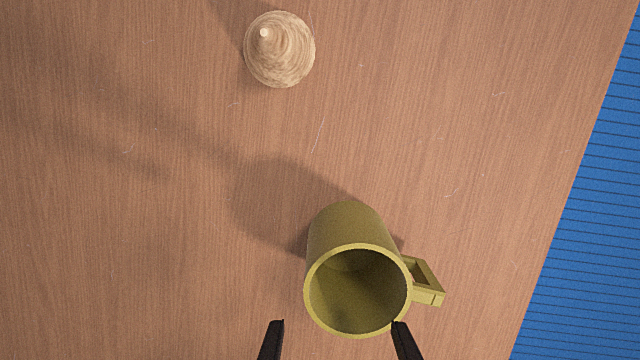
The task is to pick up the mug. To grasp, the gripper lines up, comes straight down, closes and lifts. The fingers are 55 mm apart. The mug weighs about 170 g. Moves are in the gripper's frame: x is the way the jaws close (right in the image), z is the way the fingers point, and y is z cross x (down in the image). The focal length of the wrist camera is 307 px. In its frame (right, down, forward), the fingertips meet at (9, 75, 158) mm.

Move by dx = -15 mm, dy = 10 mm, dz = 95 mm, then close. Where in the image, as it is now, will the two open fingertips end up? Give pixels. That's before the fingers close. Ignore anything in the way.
(279, 252) and (346, 253)

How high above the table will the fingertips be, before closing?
16 mm

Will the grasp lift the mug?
Yes
